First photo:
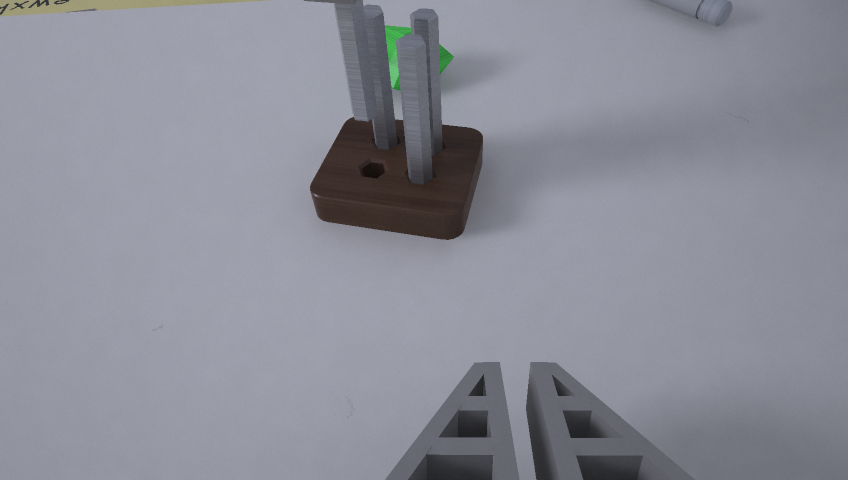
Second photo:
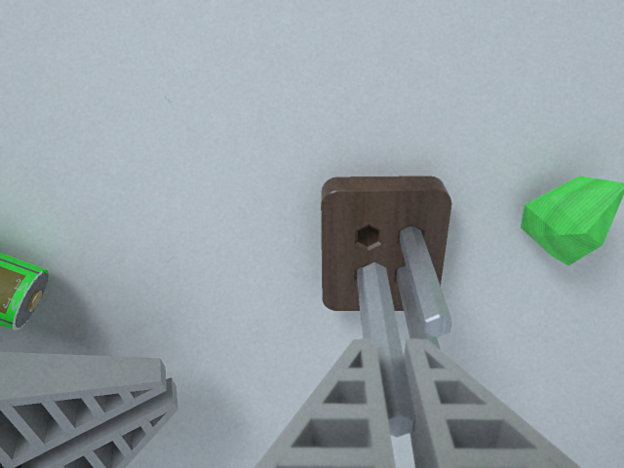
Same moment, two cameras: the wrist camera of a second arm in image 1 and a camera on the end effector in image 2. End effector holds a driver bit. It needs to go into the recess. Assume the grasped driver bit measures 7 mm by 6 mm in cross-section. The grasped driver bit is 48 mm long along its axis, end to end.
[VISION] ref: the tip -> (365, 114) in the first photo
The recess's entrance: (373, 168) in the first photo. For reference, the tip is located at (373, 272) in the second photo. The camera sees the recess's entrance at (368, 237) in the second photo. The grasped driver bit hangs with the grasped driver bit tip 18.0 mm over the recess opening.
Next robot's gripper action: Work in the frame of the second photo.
It's lined up and straight, so slide it straight in.
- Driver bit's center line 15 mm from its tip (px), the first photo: (357, 62)
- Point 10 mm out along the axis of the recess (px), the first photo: (369, 139)
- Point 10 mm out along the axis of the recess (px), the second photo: (371, 255)
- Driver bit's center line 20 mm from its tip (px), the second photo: (381, 322)
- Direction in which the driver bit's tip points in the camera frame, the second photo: [0.02, -0.50, 0.87]
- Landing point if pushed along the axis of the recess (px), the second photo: (368, 237)
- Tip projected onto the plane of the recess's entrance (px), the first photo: (373, 168)
